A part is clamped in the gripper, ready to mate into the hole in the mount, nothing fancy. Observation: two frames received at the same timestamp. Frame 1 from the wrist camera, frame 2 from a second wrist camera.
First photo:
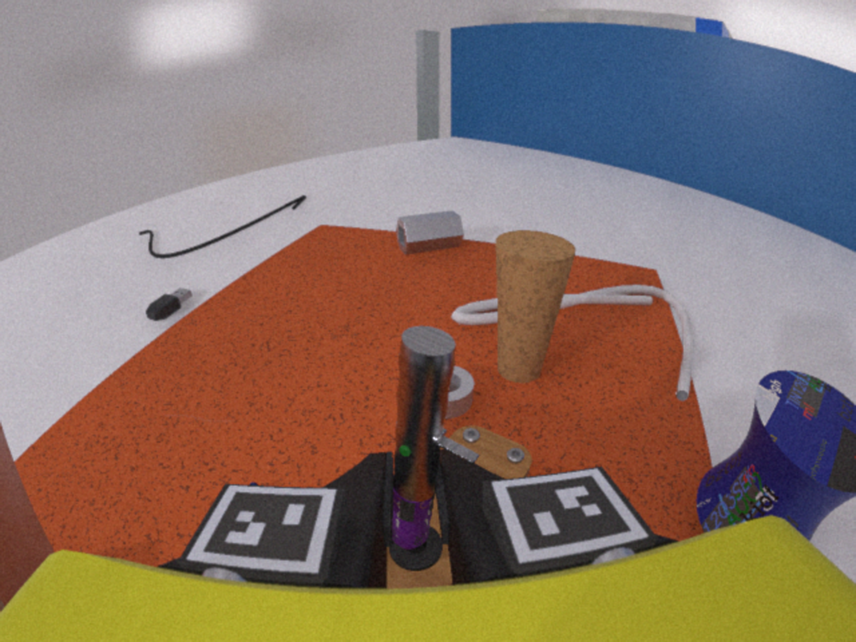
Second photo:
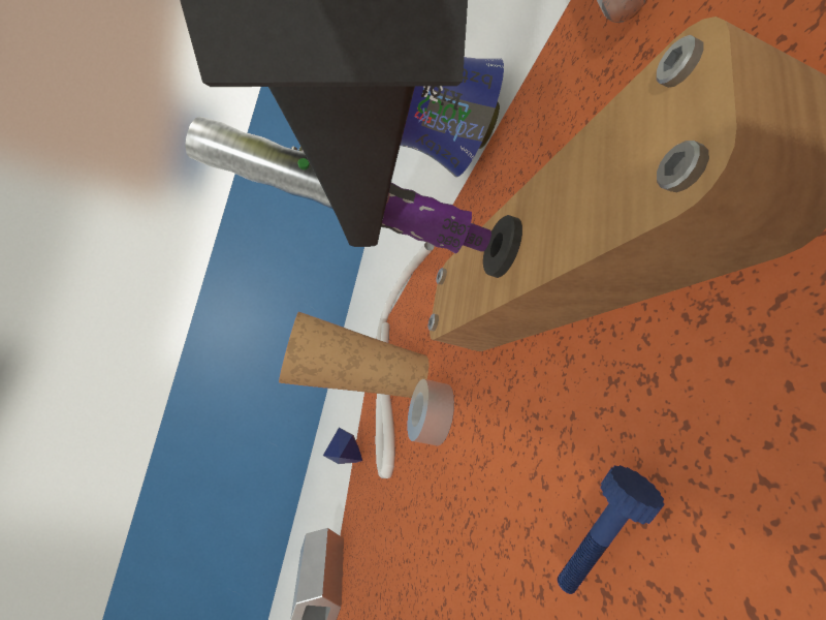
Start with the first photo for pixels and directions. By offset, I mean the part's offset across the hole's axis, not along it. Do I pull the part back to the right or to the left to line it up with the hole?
right
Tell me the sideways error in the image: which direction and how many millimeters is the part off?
Left, 1.8 mm
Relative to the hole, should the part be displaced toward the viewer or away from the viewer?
Away from the viewer
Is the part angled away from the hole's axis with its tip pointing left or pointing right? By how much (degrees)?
5.0° left
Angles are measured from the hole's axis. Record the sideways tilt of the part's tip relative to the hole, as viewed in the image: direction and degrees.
Left, 5.0°
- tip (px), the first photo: (407, 541)
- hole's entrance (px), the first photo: (415, 543)
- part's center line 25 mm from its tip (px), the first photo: (413, 483)
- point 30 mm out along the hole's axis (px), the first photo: (411, 474)
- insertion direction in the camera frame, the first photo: [0.01, 0.85, 0.53]
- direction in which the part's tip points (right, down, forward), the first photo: [-0.08, 0.85, 0.53]
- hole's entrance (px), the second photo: (496, 244)
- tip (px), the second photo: (486, 241)
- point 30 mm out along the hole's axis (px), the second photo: (361, 201)
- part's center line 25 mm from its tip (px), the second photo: (371, 200)
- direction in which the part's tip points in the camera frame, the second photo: [0.94, 0.30, 0.15]
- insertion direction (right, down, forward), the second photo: [0.94, 0.25, 0.22]
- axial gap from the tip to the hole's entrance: 3.1 mm
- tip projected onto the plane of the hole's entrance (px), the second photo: (499, 245)
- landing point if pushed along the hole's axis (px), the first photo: (408, 547)
